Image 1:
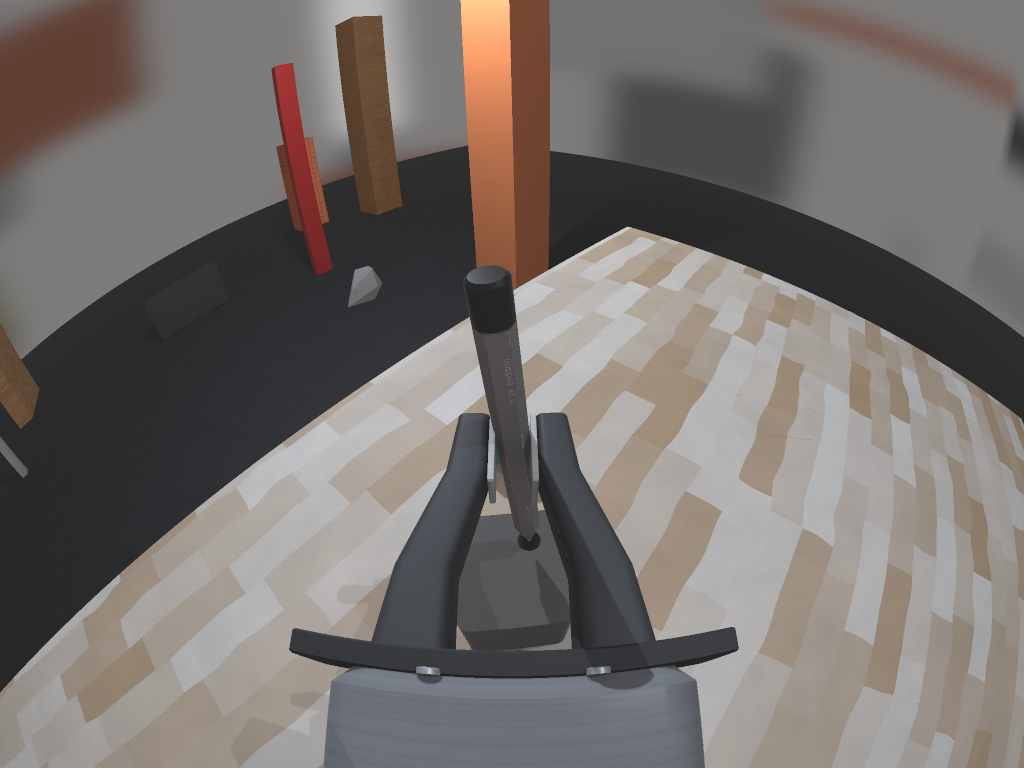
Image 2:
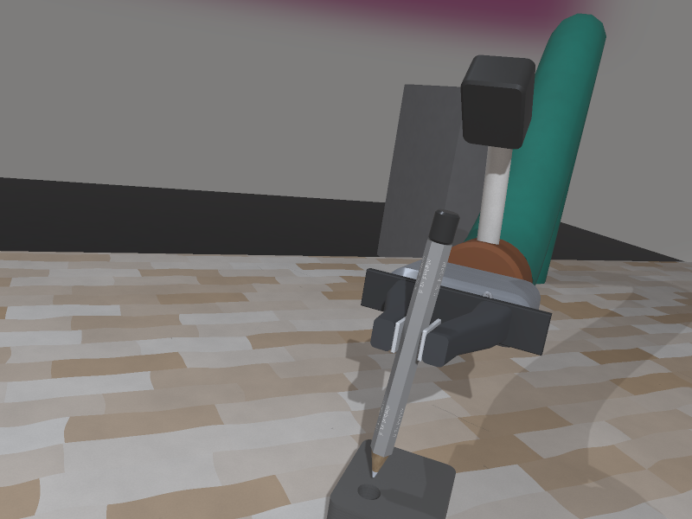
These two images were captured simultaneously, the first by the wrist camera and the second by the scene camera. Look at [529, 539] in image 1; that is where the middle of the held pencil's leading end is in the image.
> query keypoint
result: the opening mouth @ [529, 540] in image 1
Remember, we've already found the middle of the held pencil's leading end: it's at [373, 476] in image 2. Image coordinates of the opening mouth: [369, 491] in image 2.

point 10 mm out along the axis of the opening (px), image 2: [372, 472]
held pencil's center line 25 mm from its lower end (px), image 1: [525, 513]
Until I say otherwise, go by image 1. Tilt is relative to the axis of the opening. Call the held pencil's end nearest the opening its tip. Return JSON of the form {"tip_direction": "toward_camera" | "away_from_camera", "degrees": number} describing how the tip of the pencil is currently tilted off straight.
{"tip_direction": "away_from_camera", "degrees": 2.2}
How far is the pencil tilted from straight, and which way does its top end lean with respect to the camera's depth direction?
2.2 degrees, top end toward the camera
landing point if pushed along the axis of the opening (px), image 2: [371, 488]
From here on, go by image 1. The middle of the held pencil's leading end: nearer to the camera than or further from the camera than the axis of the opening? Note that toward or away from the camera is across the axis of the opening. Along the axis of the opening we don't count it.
nearer
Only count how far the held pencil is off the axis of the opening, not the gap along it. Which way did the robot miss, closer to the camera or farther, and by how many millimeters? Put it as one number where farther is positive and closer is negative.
-3 mm
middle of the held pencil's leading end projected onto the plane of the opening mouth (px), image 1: [529, 545]
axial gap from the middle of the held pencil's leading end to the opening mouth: 6 mm
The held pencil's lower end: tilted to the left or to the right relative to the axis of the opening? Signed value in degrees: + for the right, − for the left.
4.3
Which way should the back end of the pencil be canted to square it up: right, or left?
It should be canted right.
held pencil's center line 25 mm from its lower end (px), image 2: [386, 429]
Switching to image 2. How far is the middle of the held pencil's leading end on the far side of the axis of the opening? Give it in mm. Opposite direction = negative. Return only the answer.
3
